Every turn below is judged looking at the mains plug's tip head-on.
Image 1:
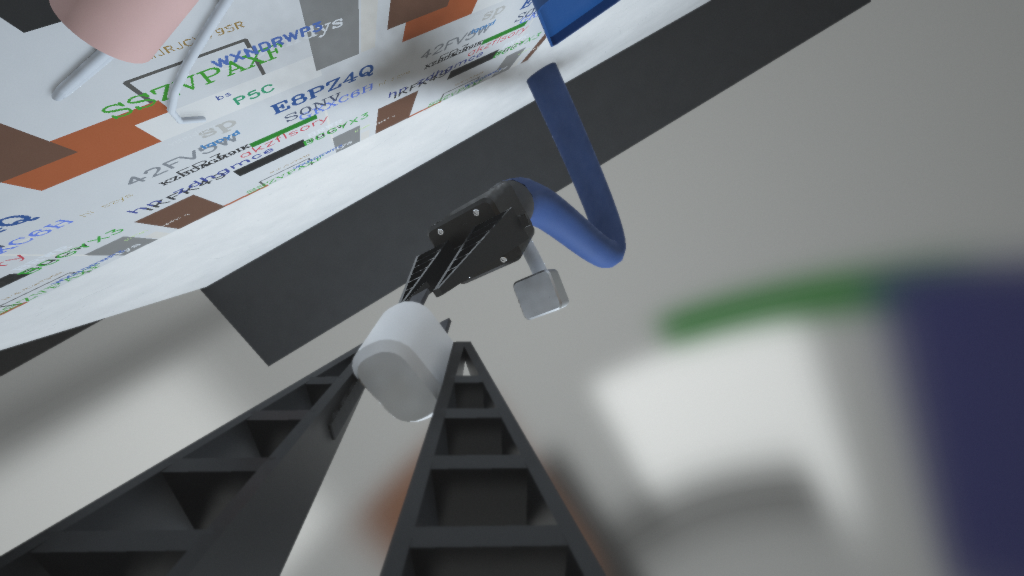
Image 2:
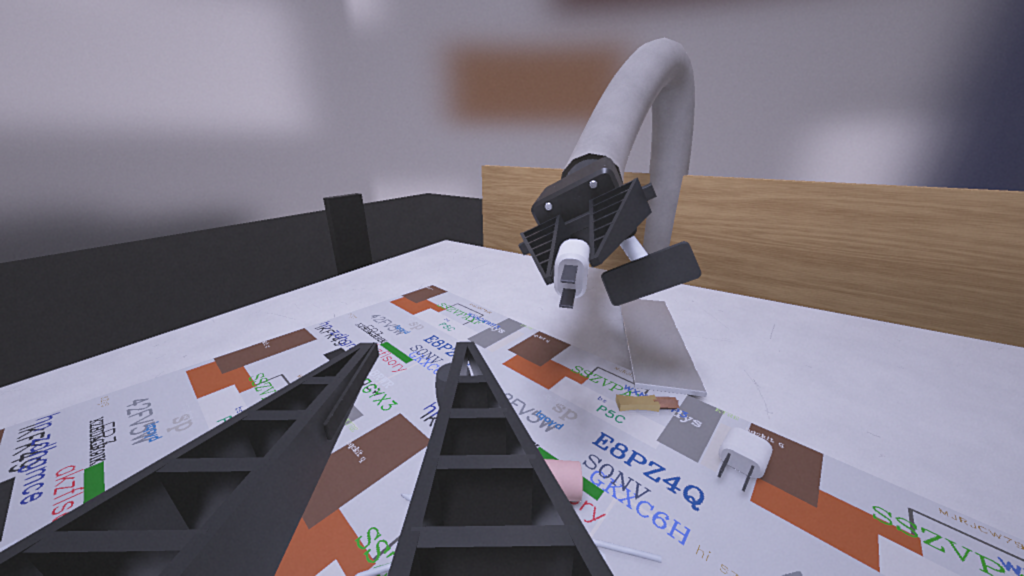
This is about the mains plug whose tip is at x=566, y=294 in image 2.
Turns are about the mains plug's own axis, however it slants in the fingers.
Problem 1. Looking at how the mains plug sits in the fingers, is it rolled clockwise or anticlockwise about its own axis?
clockwise
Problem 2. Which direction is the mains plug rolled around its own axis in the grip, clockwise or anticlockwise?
clockwise
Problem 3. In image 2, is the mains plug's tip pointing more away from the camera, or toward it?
toward
